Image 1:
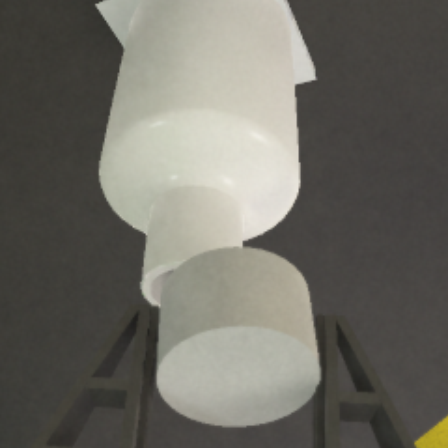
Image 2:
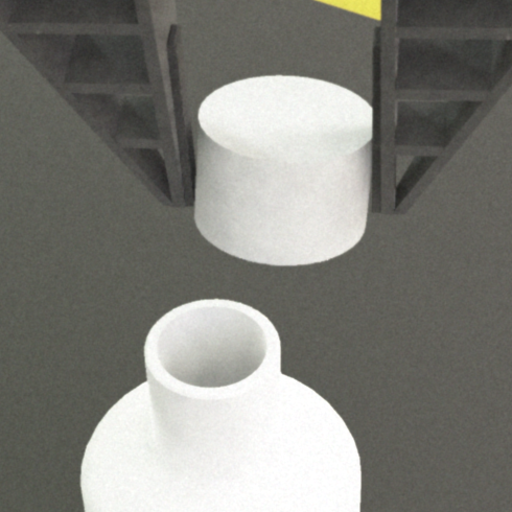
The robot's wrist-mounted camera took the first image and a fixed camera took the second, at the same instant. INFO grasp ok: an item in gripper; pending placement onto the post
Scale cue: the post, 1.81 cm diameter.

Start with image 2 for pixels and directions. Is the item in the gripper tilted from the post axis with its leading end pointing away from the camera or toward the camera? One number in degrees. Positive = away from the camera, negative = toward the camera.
-11
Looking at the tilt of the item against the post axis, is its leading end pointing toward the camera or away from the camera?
Toward
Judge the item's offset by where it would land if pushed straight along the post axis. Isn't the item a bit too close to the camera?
No
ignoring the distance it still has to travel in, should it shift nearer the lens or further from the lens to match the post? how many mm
nearer the lens, 12.8 mm
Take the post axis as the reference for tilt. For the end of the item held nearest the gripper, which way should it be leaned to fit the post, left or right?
left
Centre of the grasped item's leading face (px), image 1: (234, 301)
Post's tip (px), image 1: (191, 292)
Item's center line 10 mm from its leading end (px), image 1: (237, 351)
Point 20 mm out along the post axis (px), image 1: (184, 393)
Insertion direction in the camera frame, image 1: [0.05, -0.89, 0.45]
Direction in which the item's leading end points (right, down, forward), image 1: [-0.01, -0.79, 0.62]
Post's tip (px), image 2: (211, 346)
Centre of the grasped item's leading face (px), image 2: (279, 219)
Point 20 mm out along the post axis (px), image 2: (205, 238)
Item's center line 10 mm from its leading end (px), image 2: (284, 154)
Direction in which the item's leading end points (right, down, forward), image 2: [0.01, 0.80, 0.60]
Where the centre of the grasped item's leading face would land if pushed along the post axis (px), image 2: (280, 275)
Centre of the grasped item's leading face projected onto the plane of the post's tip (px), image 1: (236, 245)
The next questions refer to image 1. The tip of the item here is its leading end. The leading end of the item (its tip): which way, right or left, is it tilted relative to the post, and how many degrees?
Left, 3°
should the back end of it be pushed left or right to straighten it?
left
